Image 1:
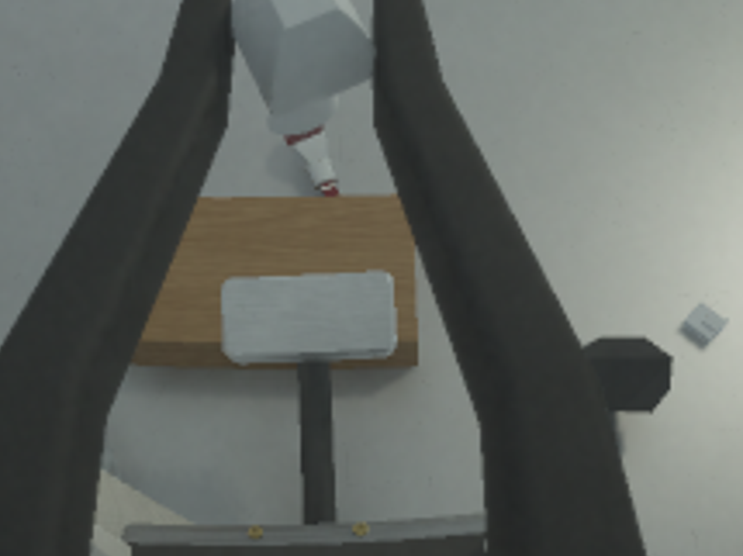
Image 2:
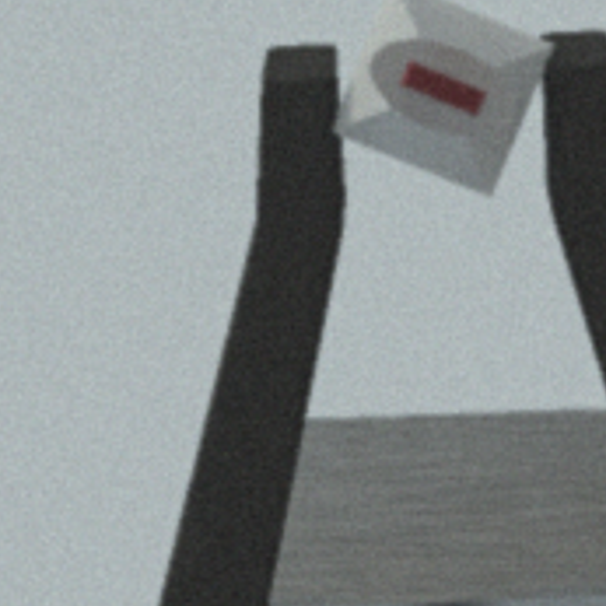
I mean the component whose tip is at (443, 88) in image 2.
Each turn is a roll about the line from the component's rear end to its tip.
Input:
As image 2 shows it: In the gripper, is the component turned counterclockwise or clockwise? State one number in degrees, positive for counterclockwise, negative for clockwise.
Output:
-25.3
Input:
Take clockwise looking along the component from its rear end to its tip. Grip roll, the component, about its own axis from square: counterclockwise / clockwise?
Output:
counterclockwise
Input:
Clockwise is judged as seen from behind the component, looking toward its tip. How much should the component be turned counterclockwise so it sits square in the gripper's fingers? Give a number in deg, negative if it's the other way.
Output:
-25.3
